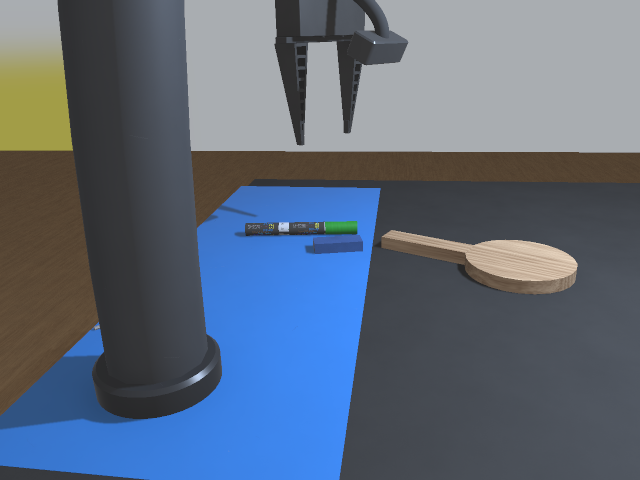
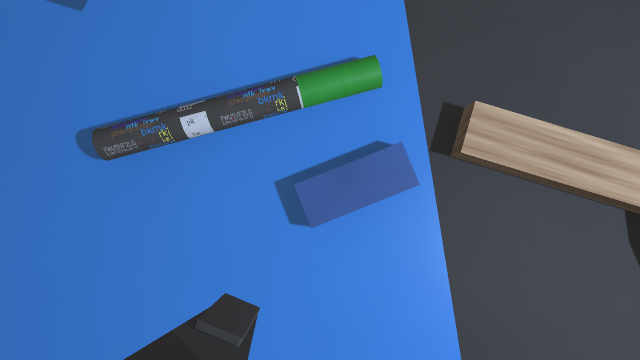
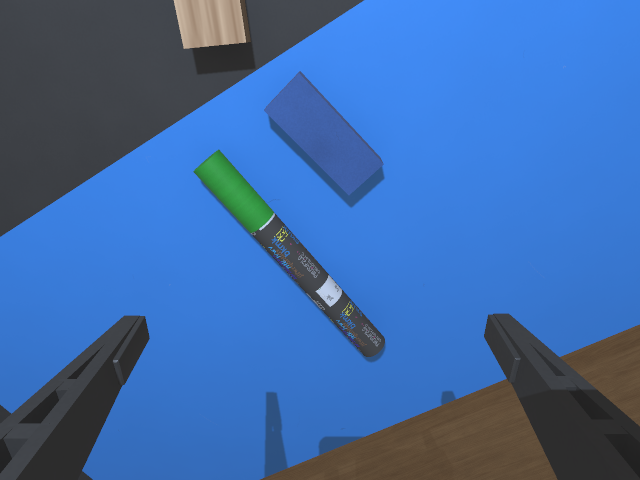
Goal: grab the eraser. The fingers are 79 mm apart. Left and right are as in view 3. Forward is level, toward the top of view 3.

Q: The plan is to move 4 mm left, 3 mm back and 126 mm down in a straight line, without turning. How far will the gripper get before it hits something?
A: About 111 mm
